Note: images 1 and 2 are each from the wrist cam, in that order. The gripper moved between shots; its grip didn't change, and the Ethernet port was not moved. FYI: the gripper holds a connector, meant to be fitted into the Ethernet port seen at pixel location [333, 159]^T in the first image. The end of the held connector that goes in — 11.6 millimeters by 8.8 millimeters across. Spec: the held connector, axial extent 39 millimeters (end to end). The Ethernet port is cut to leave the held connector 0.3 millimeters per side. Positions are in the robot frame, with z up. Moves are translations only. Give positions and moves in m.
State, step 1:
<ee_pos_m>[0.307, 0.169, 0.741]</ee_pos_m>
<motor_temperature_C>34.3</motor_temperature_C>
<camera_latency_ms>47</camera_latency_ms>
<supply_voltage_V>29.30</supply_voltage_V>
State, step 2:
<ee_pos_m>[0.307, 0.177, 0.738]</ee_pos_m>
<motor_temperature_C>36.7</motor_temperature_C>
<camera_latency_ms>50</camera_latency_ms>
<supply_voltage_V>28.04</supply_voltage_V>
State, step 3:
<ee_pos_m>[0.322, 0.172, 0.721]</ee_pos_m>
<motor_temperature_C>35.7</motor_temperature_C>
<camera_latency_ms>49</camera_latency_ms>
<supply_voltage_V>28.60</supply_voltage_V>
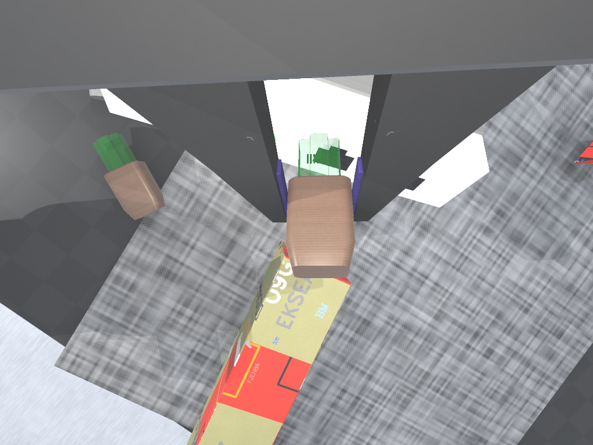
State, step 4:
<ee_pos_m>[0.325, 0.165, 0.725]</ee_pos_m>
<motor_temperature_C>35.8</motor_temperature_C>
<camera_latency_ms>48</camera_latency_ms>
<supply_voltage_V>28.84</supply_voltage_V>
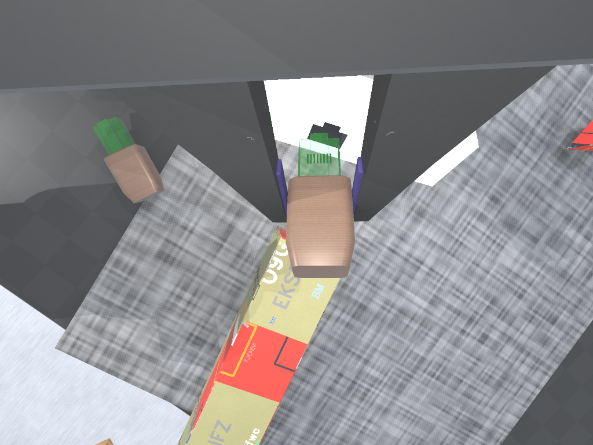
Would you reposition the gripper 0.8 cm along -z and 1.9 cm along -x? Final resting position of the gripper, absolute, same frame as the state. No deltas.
[0.306, 0.165, 0.717]
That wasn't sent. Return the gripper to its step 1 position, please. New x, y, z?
[0.307, 0.169, 0.741]
